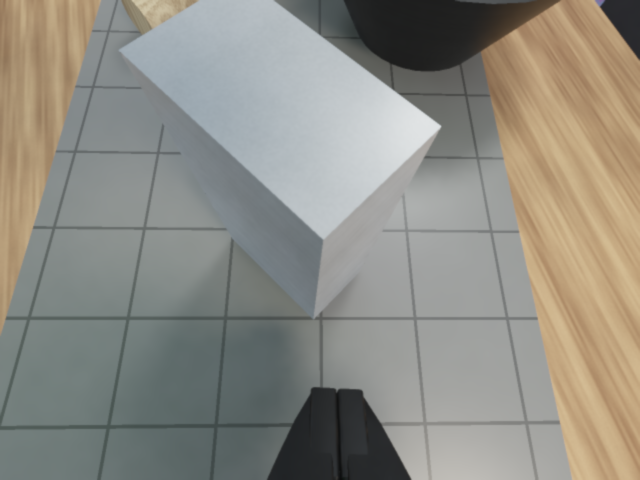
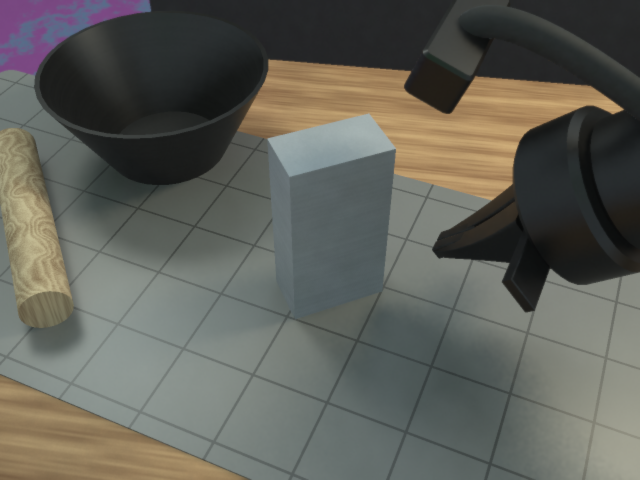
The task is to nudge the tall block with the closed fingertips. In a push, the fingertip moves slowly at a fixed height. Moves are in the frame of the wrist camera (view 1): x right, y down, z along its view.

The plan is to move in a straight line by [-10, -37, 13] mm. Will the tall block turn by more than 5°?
No.
